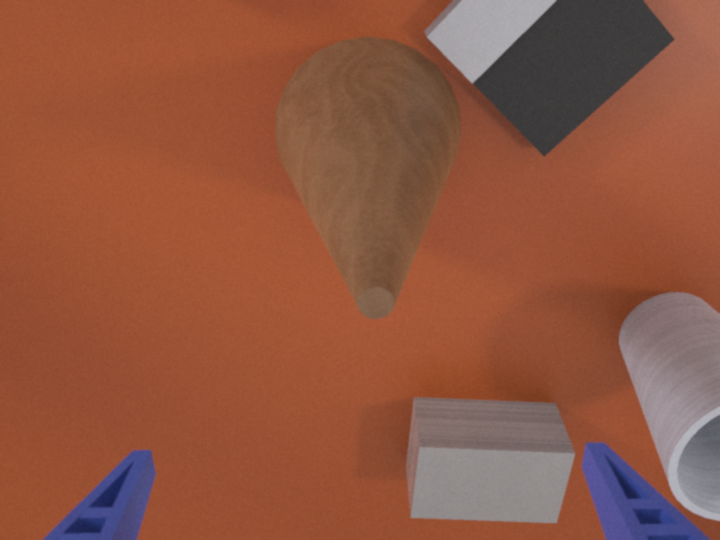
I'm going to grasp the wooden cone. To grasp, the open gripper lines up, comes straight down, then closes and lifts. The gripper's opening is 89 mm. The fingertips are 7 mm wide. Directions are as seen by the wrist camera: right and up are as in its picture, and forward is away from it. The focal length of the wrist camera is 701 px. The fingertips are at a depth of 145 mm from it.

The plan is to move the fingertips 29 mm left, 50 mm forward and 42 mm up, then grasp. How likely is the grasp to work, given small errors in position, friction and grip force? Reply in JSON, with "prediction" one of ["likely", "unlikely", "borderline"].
{"prediction": "borderline"}

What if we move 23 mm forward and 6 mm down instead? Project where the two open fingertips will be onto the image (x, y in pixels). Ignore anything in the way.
[181, 460] and [553, 453]

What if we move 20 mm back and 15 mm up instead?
[121, 410] and [618, 402]

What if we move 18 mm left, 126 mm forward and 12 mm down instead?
[204, 405] and [434, 401]

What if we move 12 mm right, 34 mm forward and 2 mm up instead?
[239, 417] and [588, 411]
